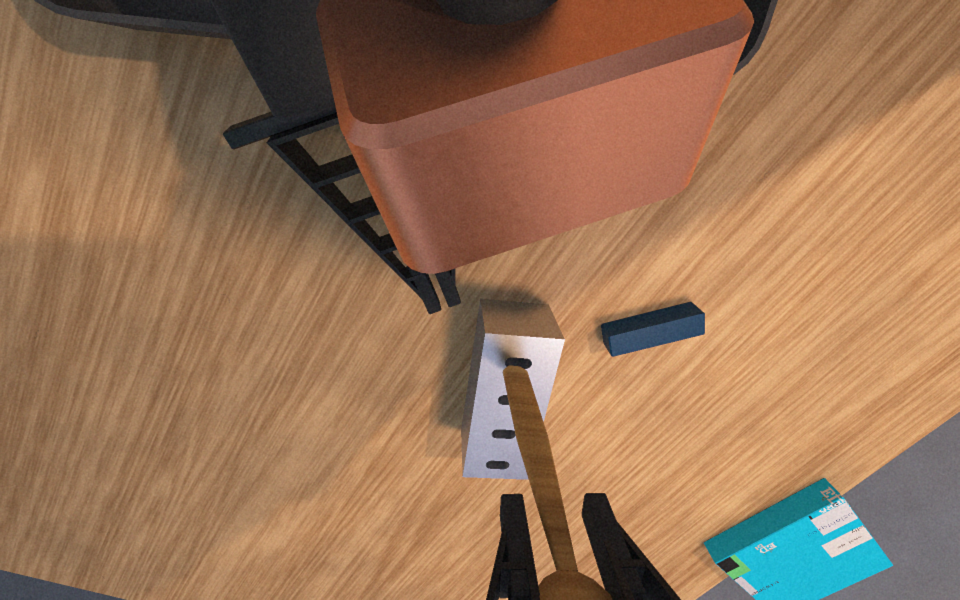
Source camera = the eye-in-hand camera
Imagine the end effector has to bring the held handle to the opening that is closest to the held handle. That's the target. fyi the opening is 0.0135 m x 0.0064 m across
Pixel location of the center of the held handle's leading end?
(514,368)

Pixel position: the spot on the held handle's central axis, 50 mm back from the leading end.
(531,434)

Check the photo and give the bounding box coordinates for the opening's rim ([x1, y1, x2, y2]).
[504, 357, 531, 369]

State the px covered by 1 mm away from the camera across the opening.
1.7

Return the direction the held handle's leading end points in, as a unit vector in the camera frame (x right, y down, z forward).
[-0.06, -0.35, 0.94]

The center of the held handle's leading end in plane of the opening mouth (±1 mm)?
yes

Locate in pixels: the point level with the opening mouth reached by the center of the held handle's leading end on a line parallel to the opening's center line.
(514,367)

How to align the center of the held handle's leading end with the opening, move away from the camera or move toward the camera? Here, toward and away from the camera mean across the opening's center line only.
toward

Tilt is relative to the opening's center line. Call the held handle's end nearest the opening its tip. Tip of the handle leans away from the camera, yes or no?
Yes

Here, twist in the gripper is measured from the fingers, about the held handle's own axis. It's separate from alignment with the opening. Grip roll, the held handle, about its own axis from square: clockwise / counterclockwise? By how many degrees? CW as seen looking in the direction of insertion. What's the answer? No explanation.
clockwise, 8 deg

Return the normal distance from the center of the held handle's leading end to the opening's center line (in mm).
3.3 mm
